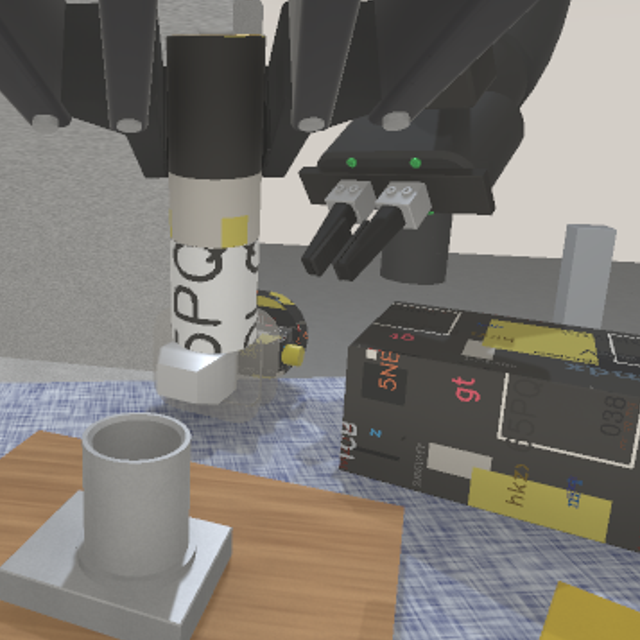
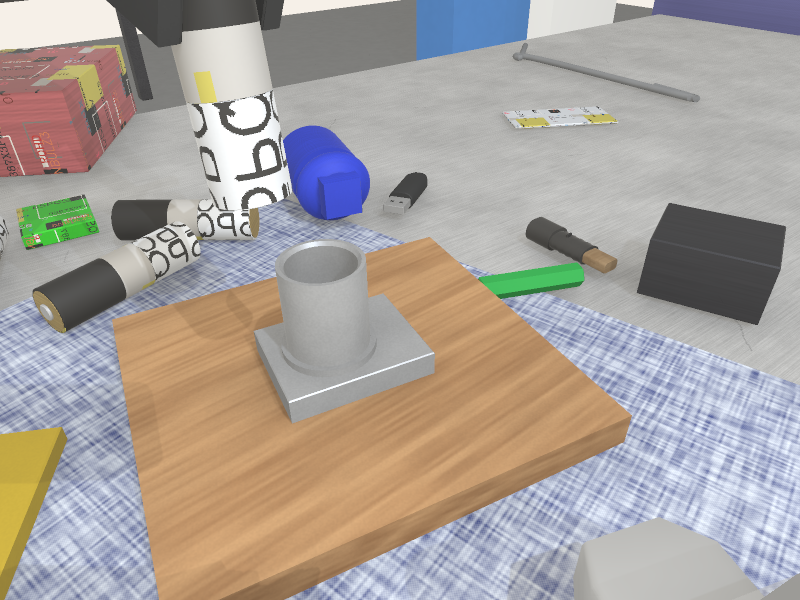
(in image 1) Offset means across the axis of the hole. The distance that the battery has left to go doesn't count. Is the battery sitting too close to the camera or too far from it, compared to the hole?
Too close

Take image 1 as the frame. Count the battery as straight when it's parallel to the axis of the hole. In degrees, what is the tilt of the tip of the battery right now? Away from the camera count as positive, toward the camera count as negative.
+8°

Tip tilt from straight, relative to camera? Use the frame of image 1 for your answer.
8° away from the camera.

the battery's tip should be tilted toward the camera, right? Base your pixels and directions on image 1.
yes

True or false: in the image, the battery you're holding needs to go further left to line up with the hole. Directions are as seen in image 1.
True

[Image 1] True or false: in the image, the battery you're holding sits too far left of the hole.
False

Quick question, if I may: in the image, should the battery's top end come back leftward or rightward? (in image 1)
It should come back 2° rightward.

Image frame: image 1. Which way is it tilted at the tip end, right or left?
right
